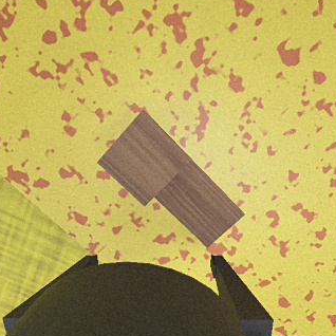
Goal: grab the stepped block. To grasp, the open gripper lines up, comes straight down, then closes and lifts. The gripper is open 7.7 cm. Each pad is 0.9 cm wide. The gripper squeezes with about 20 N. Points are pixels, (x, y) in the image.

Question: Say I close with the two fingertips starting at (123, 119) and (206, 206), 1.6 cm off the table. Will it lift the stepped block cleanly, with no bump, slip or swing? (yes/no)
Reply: yes
